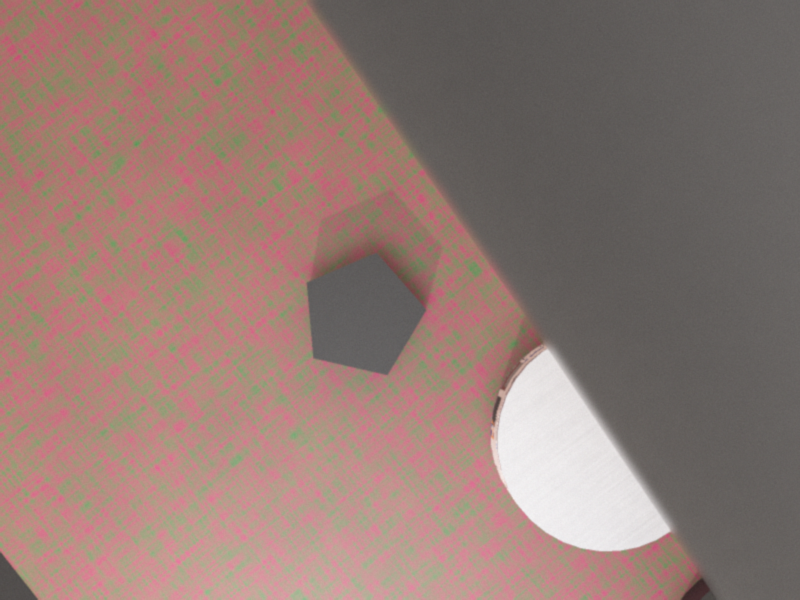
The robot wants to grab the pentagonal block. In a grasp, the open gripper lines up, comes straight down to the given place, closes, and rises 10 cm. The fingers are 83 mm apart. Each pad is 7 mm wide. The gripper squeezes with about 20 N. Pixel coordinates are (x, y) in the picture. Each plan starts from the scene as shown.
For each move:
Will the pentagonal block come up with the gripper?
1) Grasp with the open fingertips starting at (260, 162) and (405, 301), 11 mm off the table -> No
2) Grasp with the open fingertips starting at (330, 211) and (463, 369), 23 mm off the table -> No
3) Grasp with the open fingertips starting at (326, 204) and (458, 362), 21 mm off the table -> No
